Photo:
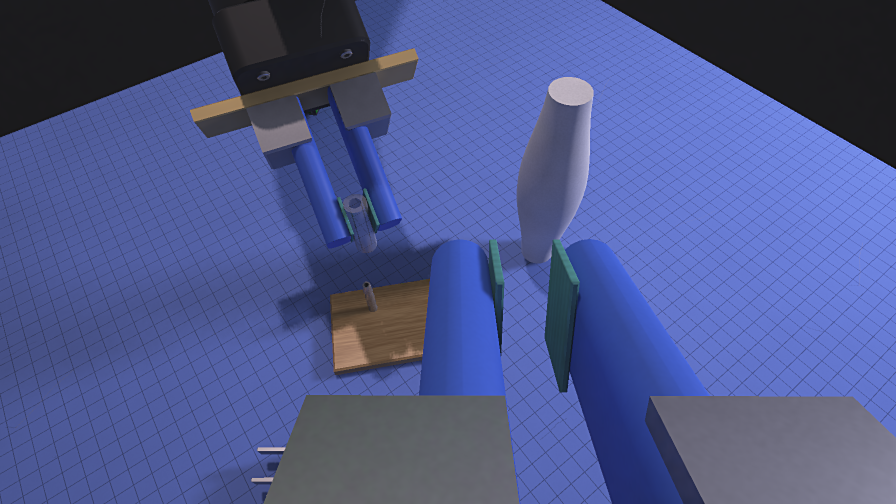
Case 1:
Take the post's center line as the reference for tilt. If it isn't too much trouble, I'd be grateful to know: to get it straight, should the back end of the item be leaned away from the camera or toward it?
Away

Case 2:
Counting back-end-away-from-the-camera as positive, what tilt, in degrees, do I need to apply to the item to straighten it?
3 degrees

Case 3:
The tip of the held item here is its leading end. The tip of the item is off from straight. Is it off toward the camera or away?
away

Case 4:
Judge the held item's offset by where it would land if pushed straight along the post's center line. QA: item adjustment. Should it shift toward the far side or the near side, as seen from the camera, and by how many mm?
Near side, 4 mm

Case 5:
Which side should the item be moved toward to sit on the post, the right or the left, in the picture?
left

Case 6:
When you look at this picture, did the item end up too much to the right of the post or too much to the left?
right

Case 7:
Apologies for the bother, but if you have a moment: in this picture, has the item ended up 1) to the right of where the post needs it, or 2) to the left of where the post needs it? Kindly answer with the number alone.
1
